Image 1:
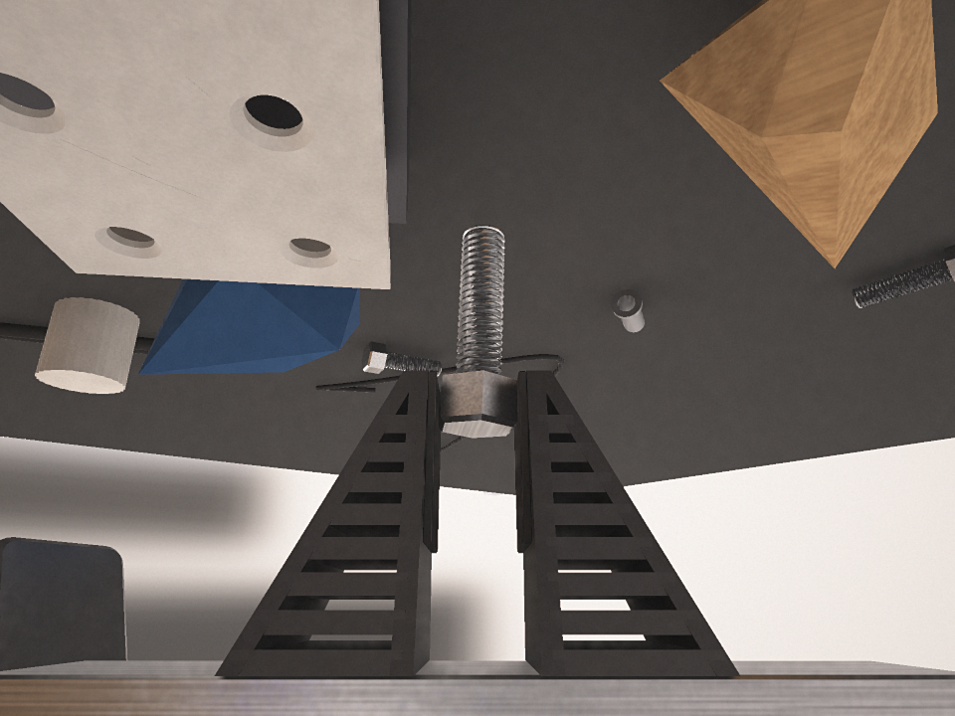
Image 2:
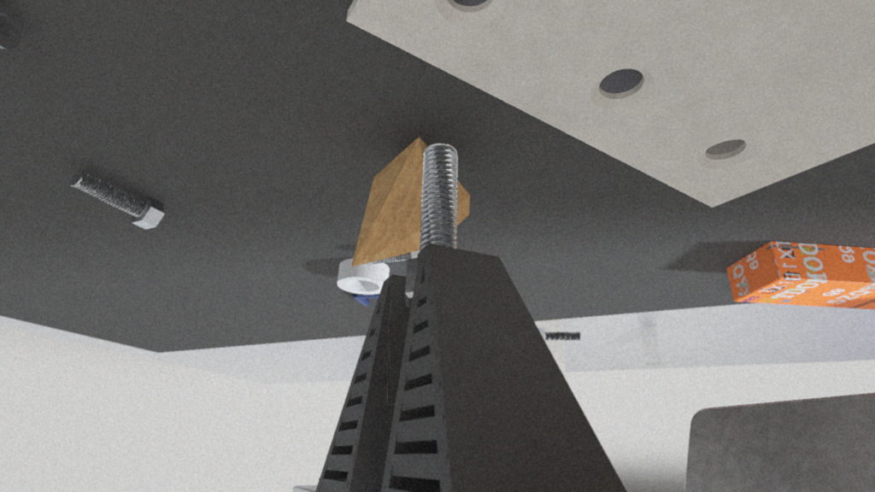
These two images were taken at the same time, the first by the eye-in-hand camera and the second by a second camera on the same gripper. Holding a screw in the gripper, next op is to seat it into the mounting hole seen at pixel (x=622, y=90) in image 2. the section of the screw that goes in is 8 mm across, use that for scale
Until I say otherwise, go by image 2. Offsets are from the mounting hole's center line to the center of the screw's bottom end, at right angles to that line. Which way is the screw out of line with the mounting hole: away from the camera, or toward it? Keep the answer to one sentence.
It is out of line away from the camera.

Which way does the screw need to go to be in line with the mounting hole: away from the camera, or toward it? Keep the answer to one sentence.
It needs to go toward the camera.

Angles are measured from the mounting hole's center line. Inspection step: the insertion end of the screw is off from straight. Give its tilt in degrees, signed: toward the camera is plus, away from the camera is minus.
-2°

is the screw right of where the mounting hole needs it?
no

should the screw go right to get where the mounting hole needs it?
yes

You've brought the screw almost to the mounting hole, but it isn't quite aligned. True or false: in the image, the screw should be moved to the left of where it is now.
False
